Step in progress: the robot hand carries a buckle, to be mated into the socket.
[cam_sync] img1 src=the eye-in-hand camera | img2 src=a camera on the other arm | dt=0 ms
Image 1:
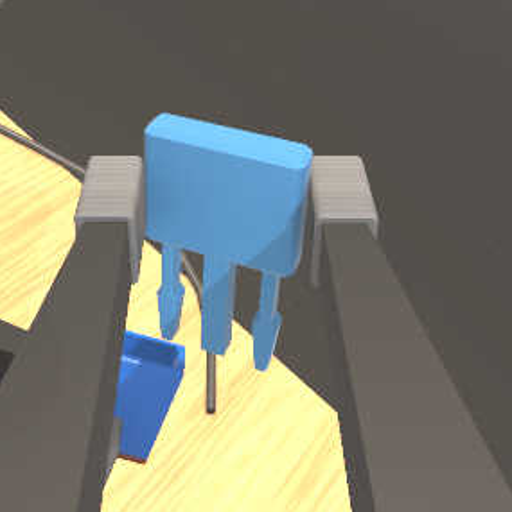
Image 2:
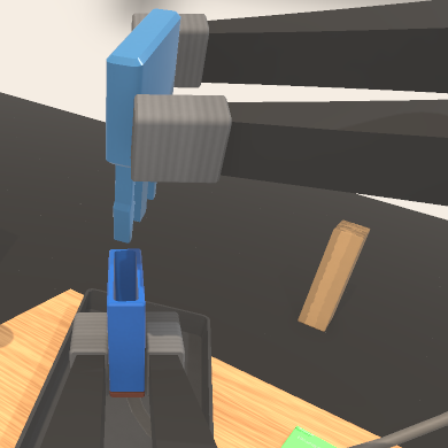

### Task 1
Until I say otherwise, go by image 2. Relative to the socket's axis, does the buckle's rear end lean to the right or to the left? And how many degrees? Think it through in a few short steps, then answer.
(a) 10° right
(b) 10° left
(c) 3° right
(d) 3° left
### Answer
Tip at [135, 216]
30 mm back along its center line: [141, 106]
If it were straight, that would be at [134, 93]
The difference has a component of 6.4 px to the right
At about 4.56 px/mm, that's 6.4 / 4.56 = 1.4 mm
Its rear end leans asin(1.4 / 30) = 3° that way, so its tip points to the left
Answer: c

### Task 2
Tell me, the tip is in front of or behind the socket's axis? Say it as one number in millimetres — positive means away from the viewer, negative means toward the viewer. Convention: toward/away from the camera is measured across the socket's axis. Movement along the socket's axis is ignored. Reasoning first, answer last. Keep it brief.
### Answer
Image 2: tip at [135, 216], socket at [125, 273]
Image 1: tip at [215, 347], socket at [117, 341]
Let g be the gap along the axis, d the offset away from image 2's camera, and s the offset to the right in image 2
s ≈ 2.5 mm
In image 2 it looks 14.6 mm out along the axis: 0.88 g + 0.48 d - 0.01 s = 14.6
In image 1 it looks 17.3 mm across the axis (right is positive): 0.99 d + 0.13 s = 17.3
Solving: g = 7.3 mm, d = 17.1 mm
Answer: 17.1

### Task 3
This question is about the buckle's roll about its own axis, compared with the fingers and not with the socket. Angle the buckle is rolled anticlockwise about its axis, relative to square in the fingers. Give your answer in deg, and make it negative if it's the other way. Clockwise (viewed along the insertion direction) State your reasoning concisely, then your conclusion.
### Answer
Across its tip, its midline runs from [127, 214] to [142, 218]
Square in the fingers, that would run from [127, 216] to [143, 216]
So it's rolled about 20° clockwise
Answer: -20

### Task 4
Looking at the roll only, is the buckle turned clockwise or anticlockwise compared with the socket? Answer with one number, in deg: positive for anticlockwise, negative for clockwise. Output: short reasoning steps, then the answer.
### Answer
Across its tip, its midline runs from [127, 214] to [142, 218]
Matched to the socket, that would run from [127, 216] to [143, 216]
So it's rolled about 21° clockwise
Answer: -21

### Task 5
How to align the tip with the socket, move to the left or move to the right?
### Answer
Left

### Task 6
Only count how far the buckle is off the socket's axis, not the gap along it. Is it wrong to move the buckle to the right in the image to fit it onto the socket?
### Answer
Yes

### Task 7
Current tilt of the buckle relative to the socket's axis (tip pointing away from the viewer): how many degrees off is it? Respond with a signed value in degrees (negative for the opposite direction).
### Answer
16

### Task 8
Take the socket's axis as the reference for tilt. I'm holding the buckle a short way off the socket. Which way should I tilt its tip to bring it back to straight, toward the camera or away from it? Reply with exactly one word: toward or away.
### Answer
toward
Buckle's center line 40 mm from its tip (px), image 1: [225, 165]
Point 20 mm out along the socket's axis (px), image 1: [148, 260]
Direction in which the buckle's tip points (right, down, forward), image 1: [-0.01, 0.88, 0.48]
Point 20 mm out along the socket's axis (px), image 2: [124, 192]
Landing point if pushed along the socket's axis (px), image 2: [135, 242]
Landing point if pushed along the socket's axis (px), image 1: [203, 375]

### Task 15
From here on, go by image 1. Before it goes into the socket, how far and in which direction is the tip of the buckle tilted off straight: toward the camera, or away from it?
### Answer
6° away from the camera

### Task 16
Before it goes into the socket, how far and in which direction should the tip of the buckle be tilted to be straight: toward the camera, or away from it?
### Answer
6° toward the camera

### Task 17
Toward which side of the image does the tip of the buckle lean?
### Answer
Right

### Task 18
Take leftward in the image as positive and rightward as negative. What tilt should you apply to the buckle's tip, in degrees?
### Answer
16°
